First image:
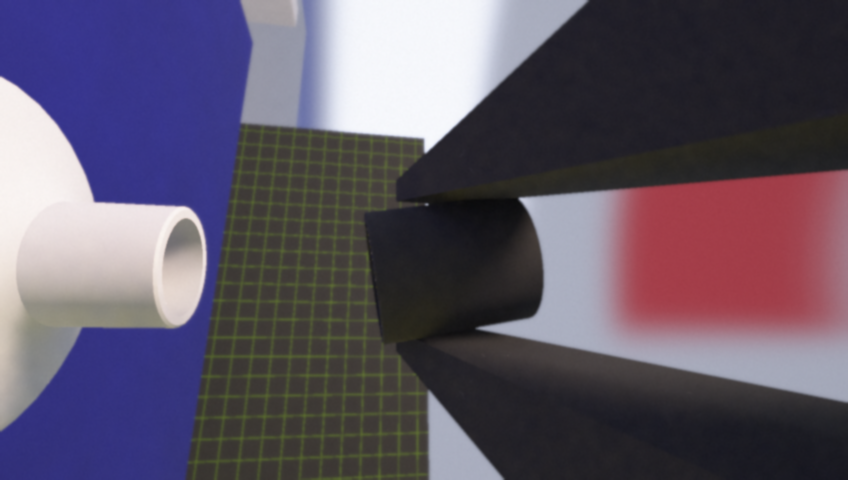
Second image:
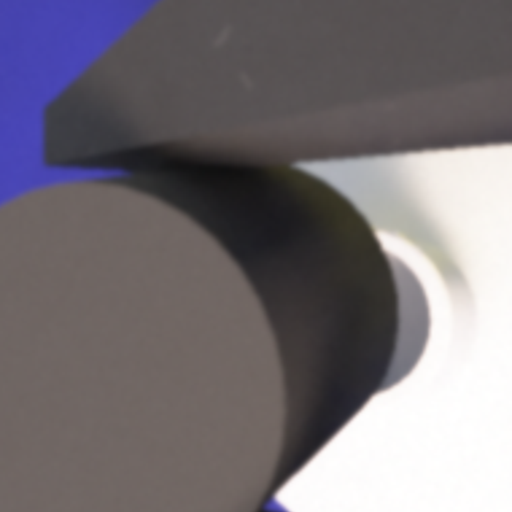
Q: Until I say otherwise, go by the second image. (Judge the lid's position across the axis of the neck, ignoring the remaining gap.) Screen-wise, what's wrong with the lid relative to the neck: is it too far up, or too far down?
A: It's too far up on the screen.

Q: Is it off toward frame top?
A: Yes

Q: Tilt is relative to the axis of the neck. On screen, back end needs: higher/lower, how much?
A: Higher, 10°

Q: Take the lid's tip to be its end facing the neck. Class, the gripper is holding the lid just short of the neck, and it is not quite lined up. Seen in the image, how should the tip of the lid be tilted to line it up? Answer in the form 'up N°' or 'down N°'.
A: down 10°

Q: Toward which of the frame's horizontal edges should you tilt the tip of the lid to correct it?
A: Toward the bottom edge
